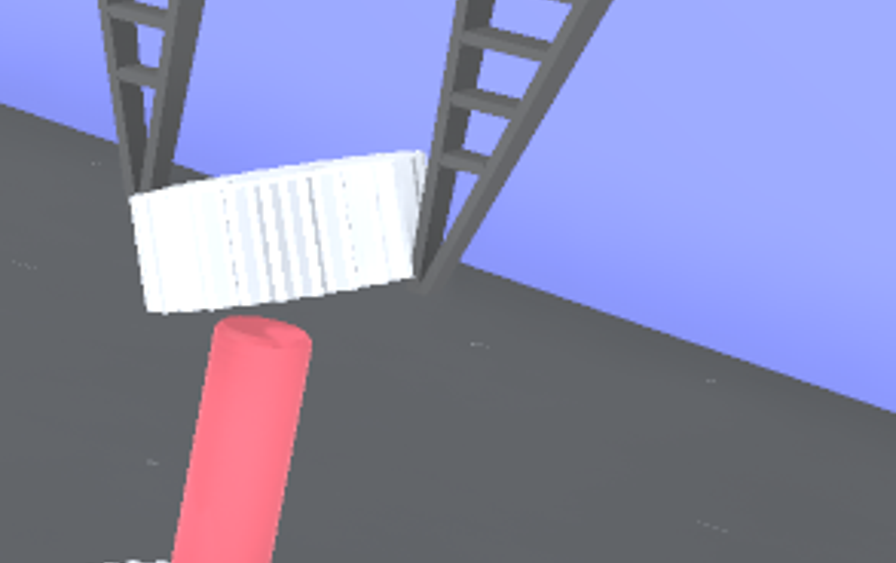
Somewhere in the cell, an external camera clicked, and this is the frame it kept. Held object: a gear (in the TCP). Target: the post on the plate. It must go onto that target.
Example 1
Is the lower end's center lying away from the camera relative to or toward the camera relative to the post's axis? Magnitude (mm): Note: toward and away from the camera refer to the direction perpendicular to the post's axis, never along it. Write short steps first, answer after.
Lower end at (293, 287), post at (265, 328)
Gap along the axis ≈ 7.0 mm
Pushed straight on, it lands at (283, 339)
Its miss has a component of 8.0 px toward the camera
Scale that way ≈ 1.83 px/mm
Offset = 8.0 / 1.83 = 4.4 mm
Answer: Toward, 4.4 mm
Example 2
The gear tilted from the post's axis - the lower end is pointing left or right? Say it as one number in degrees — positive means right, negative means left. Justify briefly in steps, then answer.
Lower end at (293, 287)
10 mm back along its center line: (282, 211)
If it were straight, that would be at (307, 213)
The difference has a component of 25.3 px left
At about 7.83 px/mm, that's 25.3 / 7.83 = 3.2 mm
Its tail end leans asin(3.2 / 10) = 19° that way, so its lower end points right
Answer: 19
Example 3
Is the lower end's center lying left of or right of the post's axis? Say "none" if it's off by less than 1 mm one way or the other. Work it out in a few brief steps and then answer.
Lower end at (293, 287), post at (265, 328)
Gap along the axis ≈ 7.0 mm
Pushed straight on, it lands at (283, 339)
Its miss has a component of 20.4 px right
Scale that way ≈ 7.74 px/mm
Offset = 20.4 / 7.74 = 2.6 mm
Answer: Right
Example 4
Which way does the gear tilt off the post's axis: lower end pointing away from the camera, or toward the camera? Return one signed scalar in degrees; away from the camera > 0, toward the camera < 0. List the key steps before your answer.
If it were straight, the gear would be seen about 77° from end-on
It's seen about 86° from end-on
Its tail end leans 86 - 77 = 9° away from the camera, so its lower end points toward the camera
Answer: -9
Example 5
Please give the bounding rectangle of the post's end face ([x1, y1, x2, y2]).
[223, 315, 306, 340]
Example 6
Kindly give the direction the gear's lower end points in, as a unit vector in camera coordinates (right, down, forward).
[0.16, 0.98, 0.10]
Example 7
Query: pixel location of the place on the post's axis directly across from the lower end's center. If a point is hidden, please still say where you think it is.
(274, 276)
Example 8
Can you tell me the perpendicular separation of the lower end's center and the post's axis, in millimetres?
5.1 mm
